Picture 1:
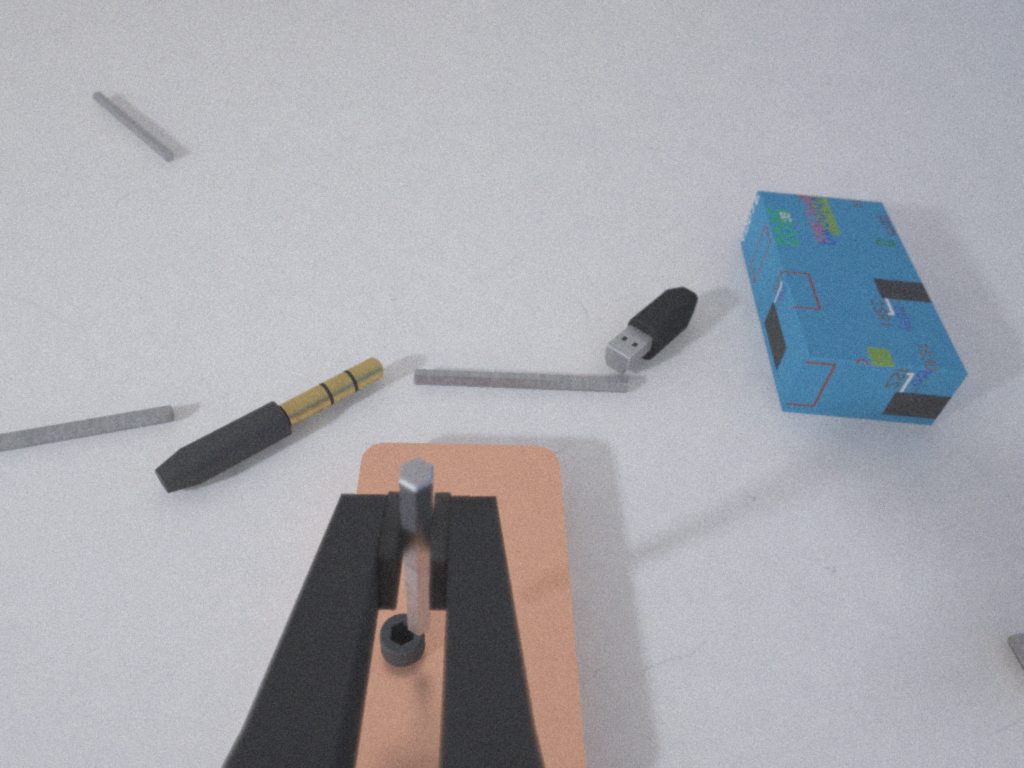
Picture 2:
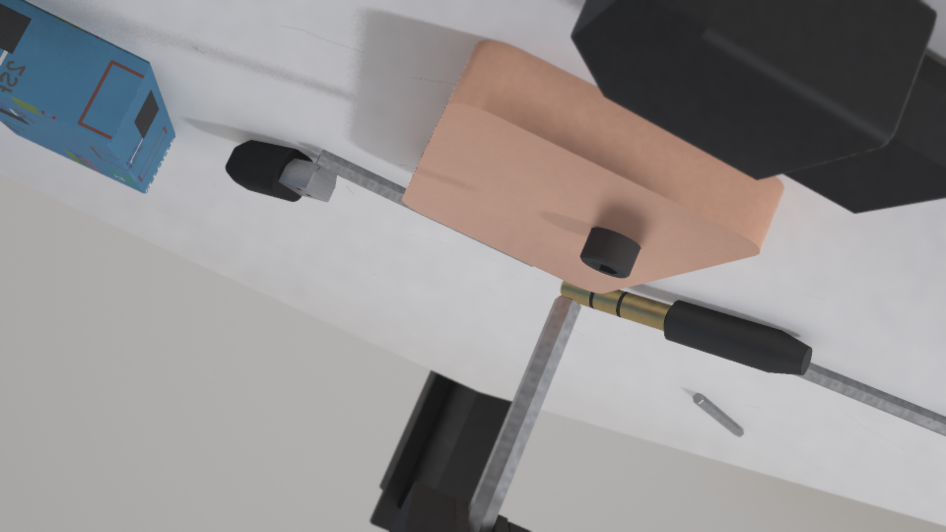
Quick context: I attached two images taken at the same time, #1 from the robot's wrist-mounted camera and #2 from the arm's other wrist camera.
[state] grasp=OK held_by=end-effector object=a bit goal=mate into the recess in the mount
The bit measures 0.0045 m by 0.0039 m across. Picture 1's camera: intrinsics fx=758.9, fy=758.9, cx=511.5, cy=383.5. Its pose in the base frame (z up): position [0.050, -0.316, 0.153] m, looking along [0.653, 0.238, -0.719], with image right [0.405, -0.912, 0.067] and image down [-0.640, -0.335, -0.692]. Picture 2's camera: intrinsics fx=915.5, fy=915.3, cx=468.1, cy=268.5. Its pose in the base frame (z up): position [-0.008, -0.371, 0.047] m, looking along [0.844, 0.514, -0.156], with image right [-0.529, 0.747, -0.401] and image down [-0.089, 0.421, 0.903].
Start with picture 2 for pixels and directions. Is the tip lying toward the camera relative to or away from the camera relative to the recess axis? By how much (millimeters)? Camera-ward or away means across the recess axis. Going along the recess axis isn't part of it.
toward, 3 mm
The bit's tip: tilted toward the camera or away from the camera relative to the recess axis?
away
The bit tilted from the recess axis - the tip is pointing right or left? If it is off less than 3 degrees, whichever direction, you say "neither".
neither
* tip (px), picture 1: (419, 623)
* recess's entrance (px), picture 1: (402, 633)
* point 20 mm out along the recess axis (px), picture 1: (397, 580)
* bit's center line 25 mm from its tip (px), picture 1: (418, 575)
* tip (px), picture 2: (568, 301)
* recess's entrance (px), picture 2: (603, 268)
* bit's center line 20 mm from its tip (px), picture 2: (521, 417)
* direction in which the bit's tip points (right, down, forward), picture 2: [0.39, -0.86, 0.32]
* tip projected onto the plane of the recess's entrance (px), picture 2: (587, 257)
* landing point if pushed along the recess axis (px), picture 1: (420, 642)
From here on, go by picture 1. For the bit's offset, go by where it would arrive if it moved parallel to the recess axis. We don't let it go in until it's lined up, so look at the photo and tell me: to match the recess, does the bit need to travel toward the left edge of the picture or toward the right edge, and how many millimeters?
Toward the left edge, 3 mm
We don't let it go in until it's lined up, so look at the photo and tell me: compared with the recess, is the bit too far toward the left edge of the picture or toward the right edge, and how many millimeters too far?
Toward the right edge, 3 mm
